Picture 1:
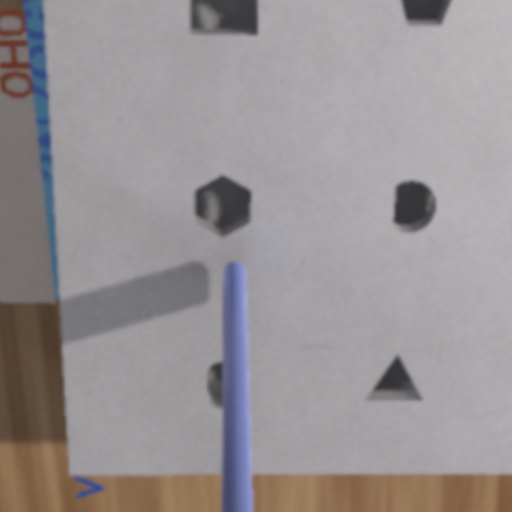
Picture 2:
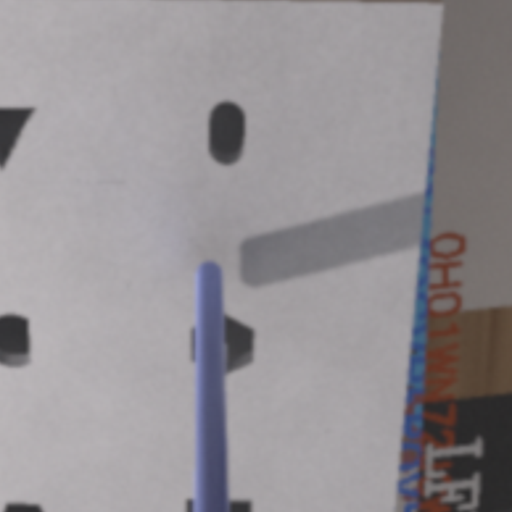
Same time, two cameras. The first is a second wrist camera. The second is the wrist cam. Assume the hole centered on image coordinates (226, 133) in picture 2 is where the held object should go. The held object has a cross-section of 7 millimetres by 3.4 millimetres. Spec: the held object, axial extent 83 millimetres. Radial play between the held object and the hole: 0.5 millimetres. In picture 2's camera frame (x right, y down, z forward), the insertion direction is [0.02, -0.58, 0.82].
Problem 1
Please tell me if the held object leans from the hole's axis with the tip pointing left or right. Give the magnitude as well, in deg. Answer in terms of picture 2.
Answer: left, 1°
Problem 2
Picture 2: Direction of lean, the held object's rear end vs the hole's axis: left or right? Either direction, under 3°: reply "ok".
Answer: ok
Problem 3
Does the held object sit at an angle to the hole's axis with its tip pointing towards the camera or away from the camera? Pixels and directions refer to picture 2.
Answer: away
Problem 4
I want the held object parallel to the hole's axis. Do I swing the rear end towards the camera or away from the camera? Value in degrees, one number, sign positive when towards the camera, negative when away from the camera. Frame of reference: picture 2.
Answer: -2
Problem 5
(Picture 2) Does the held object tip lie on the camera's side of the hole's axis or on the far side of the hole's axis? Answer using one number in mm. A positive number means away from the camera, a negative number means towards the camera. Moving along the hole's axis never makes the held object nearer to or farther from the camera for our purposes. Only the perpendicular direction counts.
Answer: +18.5
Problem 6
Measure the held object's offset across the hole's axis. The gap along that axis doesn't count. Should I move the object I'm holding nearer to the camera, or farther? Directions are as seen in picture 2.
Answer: I should move it nearer.
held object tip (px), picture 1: x=234, y=283
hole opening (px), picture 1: x=221, y=385
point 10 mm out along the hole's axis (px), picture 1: x=222, y=414
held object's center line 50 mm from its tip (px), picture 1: x=236, y=458
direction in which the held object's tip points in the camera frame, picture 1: [0.00, -0.55, 0.84]
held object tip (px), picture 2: x=209, y=287
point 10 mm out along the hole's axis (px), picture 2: x=226, y=165
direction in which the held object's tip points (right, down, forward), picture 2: [0.00, -0.55, 0.84]
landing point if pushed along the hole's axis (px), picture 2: x=210, y=273
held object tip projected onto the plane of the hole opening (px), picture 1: x=233, y=273
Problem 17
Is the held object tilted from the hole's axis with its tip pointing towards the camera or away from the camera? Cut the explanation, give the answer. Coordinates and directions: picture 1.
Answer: towards
